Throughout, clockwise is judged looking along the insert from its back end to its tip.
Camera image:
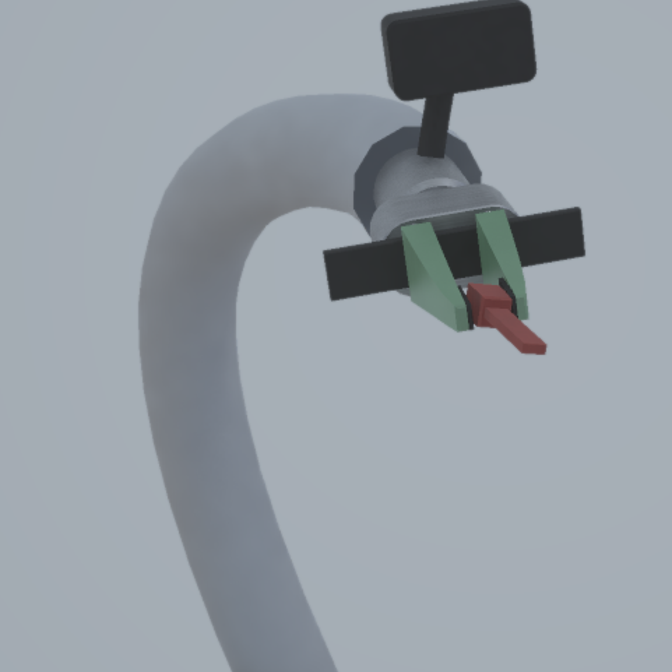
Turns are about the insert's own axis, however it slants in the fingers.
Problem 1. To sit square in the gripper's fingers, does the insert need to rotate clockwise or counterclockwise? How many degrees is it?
clockwise, 16.3°
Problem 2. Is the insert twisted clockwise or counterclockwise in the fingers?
counterclockwise
